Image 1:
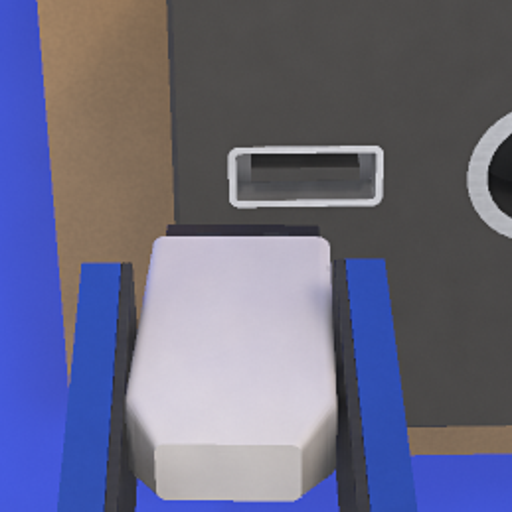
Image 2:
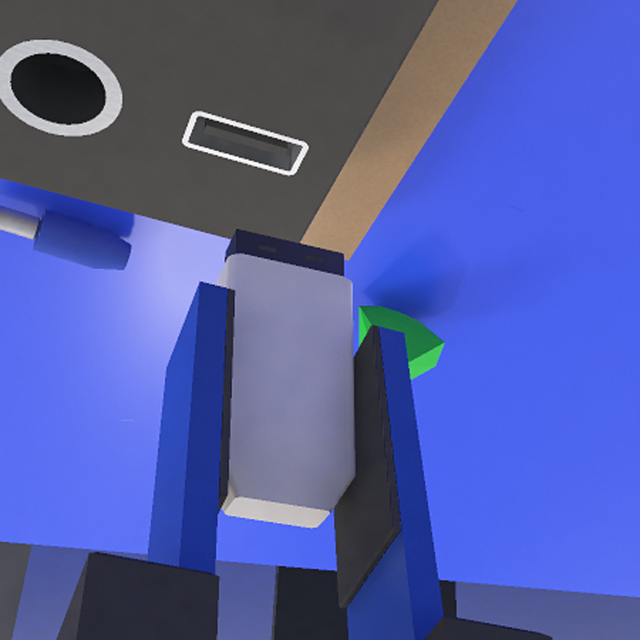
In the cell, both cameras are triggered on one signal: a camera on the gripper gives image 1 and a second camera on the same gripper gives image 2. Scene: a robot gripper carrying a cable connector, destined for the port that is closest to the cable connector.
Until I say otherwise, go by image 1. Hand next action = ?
Swing the cable connector's tail end 3 deg to the right, pivoting on its tip. Move the cable connector 9.0 mm to the right and 1.1 mm further from the camera. Then slide it straight in.
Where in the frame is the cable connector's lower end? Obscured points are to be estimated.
[243, 247]
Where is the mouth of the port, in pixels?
[306, 176]
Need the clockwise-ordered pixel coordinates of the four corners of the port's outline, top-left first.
[235, 154], [376, 152], [375, 199], [236, 201]
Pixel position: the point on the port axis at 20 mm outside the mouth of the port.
[314, 244]
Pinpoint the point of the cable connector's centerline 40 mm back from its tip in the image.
[231, 429]
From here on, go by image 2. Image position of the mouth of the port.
[245, 144]
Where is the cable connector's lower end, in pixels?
[284, 251]
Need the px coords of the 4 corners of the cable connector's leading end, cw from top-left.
[236, 227], [344, 252], [330, 274], [225, 251]
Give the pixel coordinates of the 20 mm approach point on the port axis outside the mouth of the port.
[235, 230]
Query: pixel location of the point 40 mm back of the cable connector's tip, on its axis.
[278, 466]
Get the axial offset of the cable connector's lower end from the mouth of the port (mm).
21.4 mm
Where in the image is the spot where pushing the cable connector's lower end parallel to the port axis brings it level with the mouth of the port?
[292, 159]
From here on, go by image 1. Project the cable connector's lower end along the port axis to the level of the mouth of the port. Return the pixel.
[241, 174]
